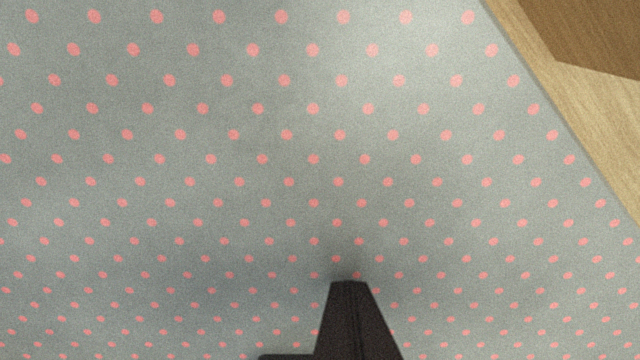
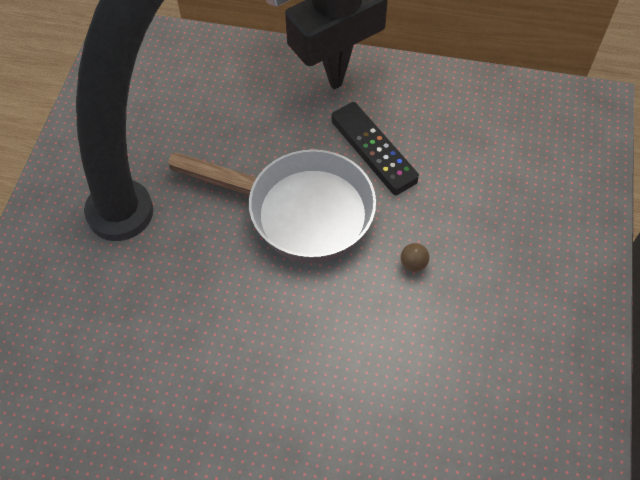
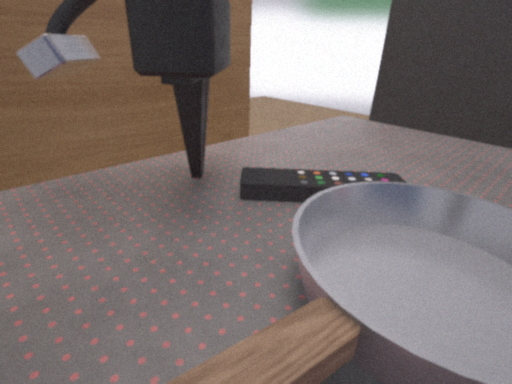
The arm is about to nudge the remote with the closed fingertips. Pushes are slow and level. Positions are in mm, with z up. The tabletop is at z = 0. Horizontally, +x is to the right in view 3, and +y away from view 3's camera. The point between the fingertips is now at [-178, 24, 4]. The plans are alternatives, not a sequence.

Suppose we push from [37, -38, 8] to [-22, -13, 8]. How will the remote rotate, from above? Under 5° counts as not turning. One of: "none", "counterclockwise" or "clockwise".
counterclockwise

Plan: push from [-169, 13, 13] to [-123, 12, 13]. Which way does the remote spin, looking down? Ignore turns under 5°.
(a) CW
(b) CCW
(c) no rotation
c

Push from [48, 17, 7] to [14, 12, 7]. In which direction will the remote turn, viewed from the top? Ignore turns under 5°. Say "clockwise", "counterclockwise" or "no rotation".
no rotation

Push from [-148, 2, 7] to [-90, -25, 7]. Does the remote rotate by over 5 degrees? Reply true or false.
true

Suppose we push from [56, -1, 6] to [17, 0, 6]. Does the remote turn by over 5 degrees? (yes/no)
no

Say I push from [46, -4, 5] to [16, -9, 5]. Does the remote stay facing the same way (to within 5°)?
Yes.

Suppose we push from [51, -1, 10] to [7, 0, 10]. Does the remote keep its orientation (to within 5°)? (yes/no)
yes

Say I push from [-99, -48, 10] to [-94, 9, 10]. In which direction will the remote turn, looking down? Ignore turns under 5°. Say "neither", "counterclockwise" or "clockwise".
clockwise

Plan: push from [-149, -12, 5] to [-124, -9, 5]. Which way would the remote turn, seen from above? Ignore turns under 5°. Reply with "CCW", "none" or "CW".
none

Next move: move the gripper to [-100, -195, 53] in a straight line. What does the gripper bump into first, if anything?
Nothing

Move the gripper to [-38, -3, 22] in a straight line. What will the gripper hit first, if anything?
The remote

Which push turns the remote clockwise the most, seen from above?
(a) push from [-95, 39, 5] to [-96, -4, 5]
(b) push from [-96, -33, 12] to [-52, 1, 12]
(b)

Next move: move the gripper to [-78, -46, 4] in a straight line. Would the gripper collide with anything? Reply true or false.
true
